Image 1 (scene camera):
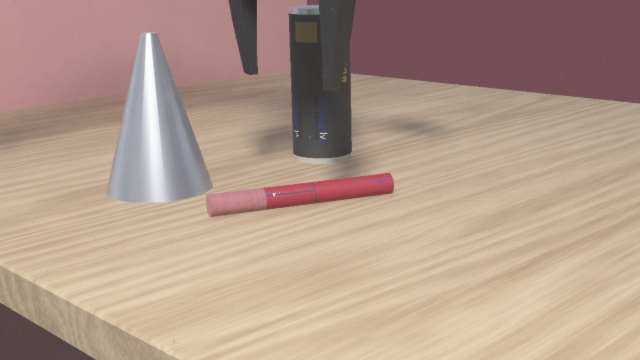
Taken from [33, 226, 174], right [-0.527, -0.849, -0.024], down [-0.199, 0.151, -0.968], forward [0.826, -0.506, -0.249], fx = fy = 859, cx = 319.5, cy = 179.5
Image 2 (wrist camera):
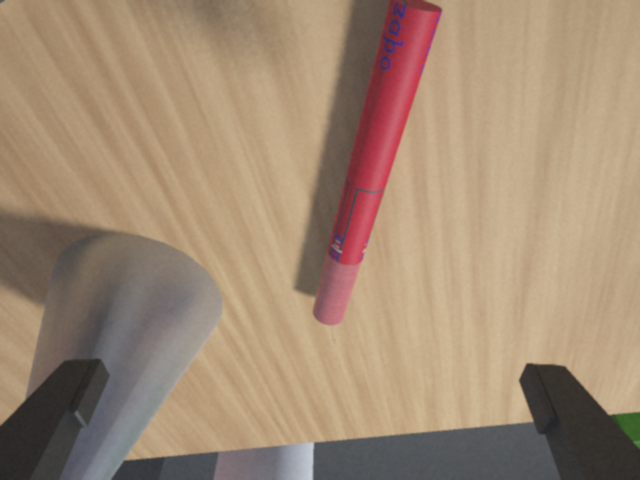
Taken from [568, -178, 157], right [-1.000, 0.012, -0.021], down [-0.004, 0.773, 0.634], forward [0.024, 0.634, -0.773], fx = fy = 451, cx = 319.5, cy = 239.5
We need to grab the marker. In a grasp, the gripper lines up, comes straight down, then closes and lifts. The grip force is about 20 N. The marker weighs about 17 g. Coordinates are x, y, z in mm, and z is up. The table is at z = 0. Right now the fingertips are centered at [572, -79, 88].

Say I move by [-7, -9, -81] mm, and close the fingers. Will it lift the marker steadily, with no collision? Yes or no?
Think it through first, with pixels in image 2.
Open fingertips: [197, 174] and [476, 174]
Their height above the table: 8 mm
Way in: clear.
The fingers overlap it by 9 mm from their tips.
Width at the pads: 15 mm
Once gripped, the pads press on it head-on.
Weight: about 17 g
Center of mass: [361, 196], 10 mm horizontally from the middle of where it's gripped
The pads can hold that.
Answer: Yes

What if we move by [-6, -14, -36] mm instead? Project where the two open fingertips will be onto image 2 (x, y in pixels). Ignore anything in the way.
[157, 236] and [514, 238]

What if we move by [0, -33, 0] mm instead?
[59, 276] and [563, 279]

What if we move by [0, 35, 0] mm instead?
[141, 433] and [490, 438]
